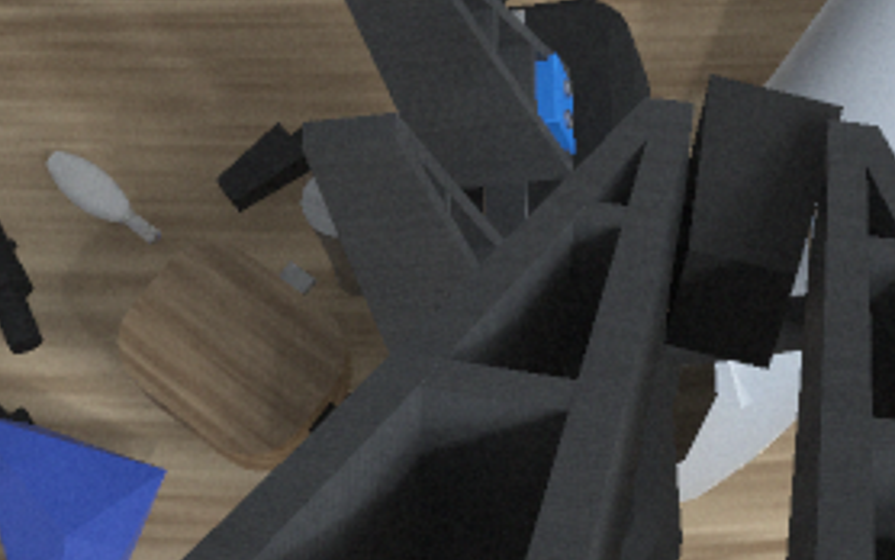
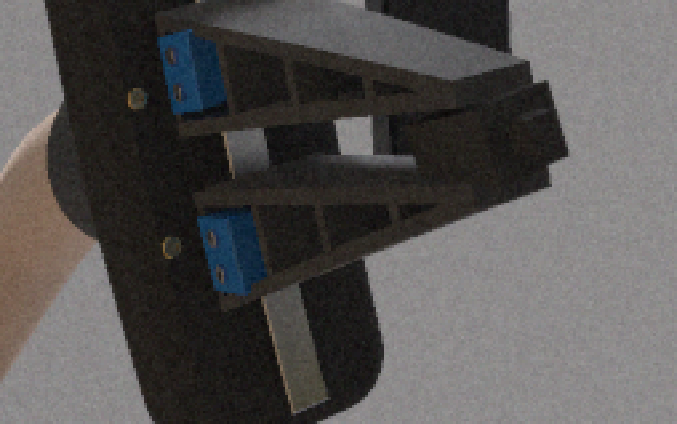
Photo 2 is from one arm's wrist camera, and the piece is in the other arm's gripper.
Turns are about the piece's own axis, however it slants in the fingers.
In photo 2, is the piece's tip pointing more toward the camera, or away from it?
Toward
